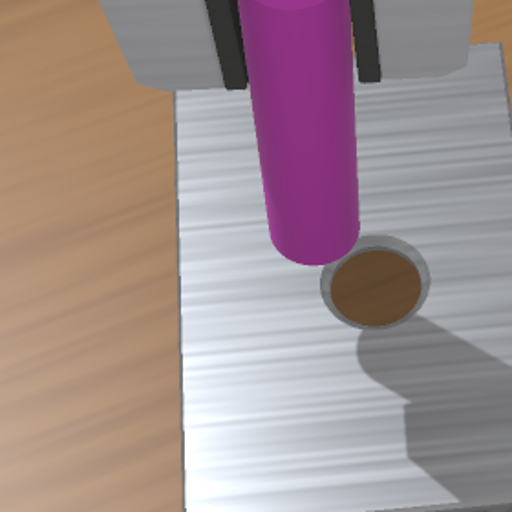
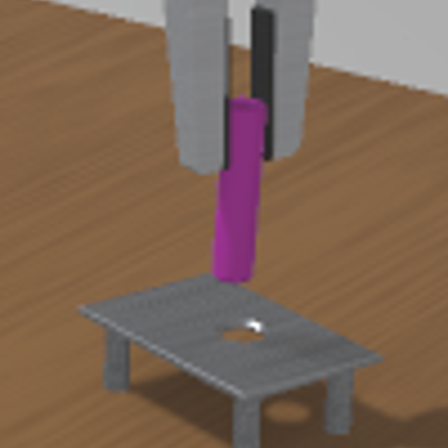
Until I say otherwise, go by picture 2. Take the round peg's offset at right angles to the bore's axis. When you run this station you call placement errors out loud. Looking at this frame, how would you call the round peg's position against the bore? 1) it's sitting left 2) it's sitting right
1

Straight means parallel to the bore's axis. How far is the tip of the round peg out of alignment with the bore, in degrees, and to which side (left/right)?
2 degrees, left

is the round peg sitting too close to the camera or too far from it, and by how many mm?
too close to the camera, 4 mm

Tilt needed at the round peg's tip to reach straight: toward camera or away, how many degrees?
Away, 3°

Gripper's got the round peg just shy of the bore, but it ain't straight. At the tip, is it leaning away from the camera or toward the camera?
Toward

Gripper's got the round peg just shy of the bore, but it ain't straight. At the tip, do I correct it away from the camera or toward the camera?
Away
